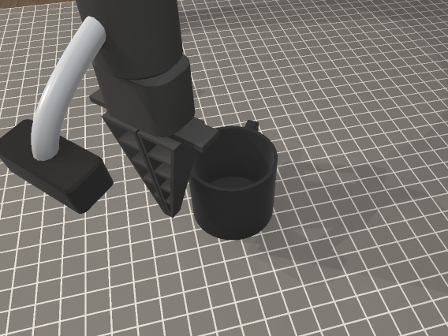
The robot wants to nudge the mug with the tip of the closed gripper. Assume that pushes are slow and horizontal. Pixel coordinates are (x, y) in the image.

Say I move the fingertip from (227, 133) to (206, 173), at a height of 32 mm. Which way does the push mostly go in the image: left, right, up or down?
down

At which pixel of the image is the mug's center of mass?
(234, 183)

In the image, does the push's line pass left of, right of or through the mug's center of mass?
Left of it

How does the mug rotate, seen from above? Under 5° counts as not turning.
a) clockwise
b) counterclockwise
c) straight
b
